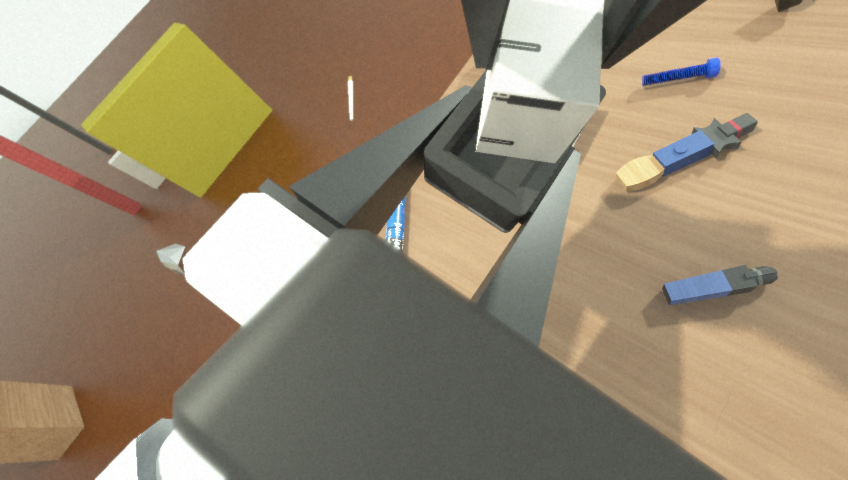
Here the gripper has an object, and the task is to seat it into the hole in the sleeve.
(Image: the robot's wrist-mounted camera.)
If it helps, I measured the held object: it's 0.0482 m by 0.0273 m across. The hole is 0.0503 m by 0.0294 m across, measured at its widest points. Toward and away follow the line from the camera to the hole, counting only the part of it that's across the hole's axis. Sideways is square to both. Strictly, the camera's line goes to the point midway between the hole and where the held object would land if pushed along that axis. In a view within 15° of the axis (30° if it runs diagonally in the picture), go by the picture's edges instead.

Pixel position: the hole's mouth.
(517, 120)
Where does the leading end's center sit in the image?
(521, 97)
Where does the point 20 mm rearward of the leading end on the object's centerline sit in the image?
(538, 56)
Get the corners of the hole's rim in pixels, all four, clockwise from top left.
(519, 56), (582, 93), (515, 190), (449, 148)
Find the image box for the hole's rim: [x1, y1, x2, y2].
[449, 56, 582, 190]
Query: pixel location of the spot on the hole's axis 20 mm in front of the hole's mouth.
(532, 86)
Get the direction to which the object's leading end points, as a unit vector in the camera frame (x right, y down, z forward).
[0.00, 0.24, 0.97]
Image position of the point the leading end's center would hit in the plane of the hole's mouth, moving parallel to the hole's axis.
(514, 114)
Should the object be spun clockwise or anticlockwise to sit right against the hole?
clockwise
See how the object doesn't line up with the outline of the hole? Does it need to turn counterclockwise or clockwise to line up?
clockwise
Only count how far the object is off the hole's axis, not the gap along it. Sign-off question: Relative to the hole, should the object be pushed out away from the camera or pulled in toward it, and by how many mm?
In toward the camera, 1.9 mm
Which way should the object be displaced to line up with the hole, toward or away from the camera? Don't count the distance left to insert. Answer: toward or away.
toward
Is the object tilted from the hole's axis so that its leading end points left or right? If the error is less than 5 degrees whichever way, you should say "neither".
neither
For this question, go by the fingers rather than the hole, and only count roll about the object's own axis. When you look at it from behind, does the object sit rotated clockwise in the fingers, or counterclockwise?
clockwise
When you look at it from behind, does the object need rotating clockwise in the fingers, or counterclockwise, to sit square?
counterclockwise
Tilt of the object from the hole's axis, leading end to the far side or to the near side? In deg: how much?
0 degrees
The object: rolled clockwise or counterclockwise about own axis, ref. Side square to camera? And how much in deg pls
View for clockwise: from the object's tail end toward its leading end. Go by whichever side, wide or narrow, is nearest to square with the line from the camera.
14 degrees counterclockwise
